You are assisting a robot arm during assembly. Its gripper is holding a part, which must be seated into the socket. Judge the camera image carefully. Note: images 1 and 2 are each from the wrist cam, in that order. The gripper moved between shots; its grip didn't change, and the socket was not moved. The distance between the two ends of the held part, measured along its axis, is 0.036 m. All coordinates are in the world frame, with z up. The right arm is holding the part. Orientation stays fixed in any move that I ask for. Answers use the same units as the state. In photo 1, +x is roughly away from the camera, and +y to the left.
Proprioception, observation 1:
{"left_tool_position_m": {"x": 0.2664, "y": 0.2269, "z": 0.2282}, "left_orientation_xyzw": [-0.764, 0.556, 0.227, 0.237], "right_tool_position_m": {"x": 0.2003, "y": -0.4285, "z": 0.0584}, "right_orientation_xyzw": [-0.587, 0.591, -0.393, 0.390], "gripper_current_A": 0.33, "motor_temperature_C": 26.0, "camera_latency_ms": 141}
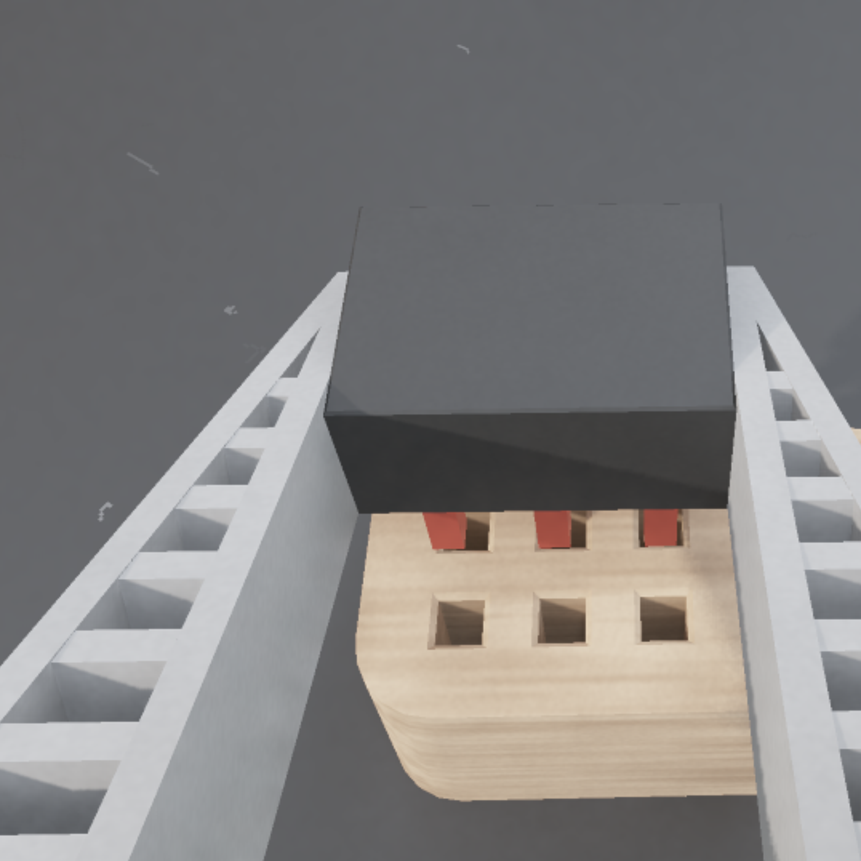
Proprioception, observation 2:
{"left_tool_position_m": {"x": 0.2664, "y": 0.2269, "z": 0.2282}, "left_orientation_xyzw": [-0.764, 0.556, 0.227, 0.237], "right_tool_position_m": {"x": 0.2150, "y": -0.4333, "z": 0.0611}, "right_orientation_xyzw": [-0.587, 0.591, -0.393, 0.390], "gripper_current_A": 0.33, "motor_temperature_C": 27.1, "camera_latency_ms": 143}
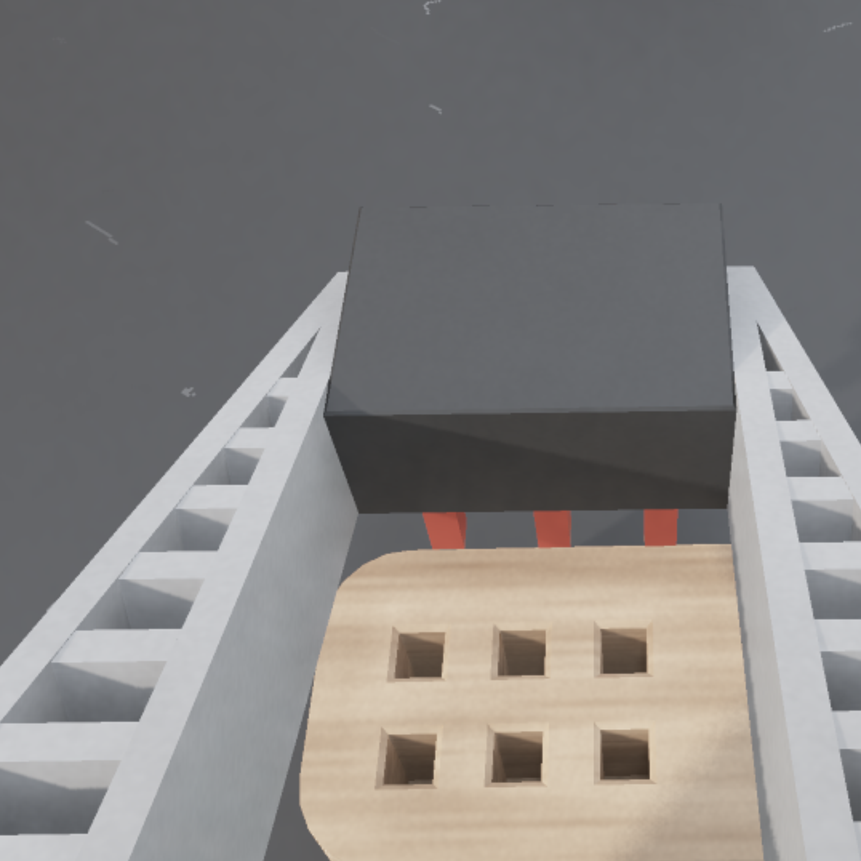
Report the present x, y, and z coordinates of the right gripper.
{"x": 0.2150, "y": -0.4333, "z": 0.0611}

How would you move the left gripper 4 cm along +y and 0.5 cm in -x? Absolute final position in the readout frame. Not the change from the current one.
{"x": 0.2614, "y": 0.2669, "z": 0.2282}
